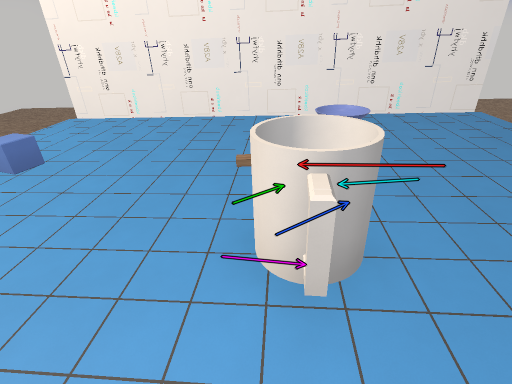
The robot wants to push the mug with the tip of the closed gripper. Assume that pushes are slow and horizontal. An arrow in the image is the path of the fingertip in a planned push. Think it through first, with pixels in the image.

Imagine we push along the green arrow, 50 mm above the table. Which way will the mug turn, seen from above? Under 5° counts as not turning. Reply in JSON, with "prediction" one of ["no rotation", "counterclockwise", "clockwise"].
Center of mass: [310, 206]
Path: [233, 203] to [283, 185]
Looking along the push, its line passes 23 mm left of the center of mass.
Pushing on the left turns it clockwise.
Answer: {"prediction": "clockwise"}
